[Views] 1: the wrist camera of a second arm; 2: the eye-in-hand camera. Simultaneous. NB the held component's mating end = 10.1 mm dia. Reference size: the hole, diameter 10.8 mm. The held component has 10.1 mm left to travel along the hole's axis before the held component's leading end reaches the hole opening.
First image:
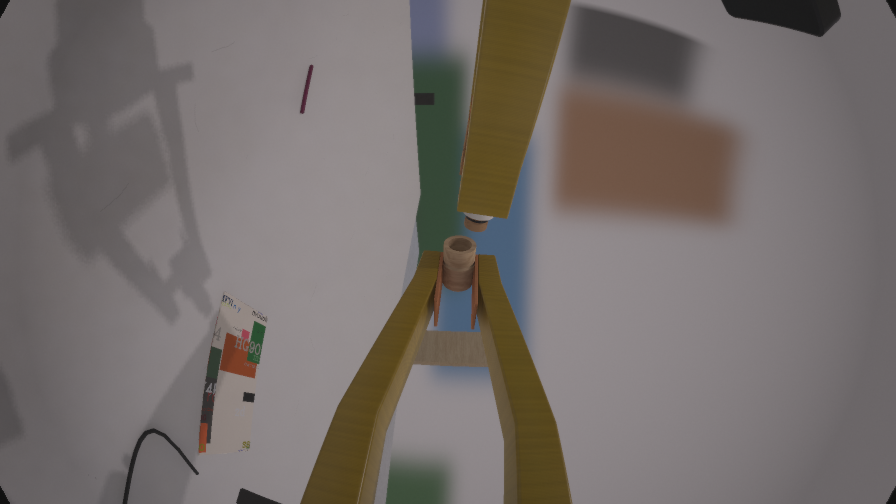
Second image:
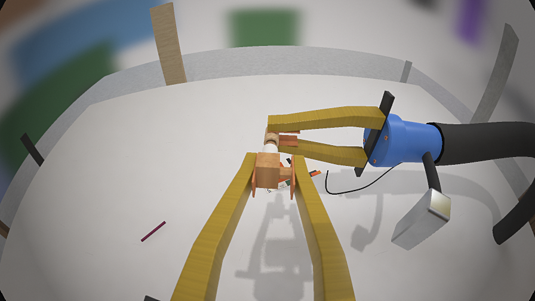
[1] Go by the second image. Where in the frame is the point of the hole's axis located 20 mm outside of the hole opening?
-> (269, 157)
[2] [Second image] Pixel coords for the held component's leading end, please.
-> (270, 145)
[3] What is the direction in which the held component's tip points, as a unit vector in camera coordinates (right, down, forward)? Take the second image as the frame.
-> [0.07, -0.58, 0.81]
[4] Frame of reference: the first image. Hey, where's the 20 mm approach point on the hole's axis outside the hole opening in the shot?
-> (462, 204)
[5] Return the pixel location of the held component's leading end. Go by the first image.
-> (475, 226)
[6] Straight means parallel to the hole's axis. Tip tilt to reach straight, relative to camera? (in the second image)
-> 6.3° toward the camera.
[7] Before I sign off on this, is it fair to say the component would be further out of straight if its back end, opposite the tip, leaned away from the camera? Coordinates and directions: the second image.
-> No
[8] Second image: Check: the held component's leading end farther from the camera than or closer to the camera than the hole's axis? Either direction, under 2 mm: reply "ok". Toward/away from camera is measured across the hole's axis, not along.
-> closer
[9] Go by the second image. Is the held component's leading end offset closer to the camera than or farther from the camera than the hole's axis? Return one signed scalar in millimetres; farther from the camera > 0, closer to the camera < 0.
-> -6.0
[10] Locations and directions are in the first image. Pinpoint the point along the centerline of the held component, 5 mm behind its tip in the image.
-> (477, 216)
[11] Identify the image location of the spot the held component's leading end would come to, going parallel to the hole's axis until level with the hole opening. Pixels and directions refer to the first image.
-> (473, 245)
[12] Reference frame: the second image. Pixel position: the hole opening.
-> (271, 143)
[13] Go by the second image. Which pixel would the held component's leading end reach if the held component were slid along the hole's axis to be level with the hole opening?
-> (271, 138)
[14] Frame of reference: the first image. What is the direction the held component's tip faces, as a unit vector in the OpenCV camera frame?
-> [-0.15, 0.80, 0.59]
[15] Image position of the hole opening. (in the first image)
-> (460, 244)
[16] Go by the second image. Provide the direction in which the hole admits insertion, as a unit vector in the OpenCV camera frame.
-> [0.07, -0.66, 0.74]
